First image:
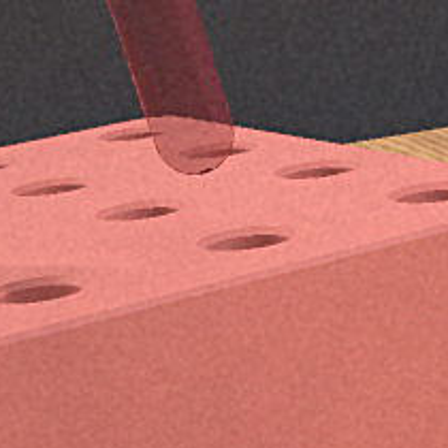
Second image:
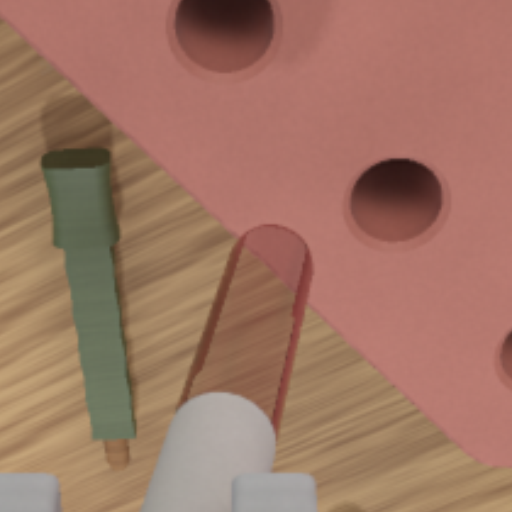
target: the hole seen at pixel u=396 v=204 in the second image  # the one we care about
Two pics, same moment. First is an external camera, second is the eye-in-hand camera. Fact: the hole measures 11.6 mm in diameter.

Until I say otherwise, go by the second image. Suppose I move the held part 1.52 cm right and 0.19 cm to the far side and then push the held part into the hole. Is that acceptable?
No. Tilt the held part's tail end 5 deg right and 10 deg to the far side, pivoting on its tip. Then make that move, and slide it straight in.
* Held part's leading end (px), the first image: [205, 171]
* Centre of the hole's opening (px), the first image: [246, 238]
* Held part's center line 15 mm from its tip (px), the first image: [168, 54]
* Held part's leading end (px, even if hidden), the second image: [274, 253]
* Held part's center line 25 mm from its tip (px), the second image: [250, 338]
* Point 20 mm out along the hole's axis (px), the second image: [408, 289]
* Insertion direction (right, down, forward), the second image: [0.02, -0.67, 0.74]
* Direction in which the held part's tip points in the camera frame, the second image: [0.13, -0.54, 0.83]
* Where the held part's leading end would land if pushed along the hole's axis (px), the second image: [274, 202]
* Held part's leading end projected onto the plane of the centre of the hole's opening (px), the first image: [217, 267]

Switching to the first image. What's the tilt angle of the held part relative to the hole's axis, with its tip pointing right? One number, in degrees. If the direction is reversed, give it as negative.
11

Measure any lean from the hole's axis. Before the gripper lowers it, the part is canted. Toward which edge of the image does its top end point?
Left
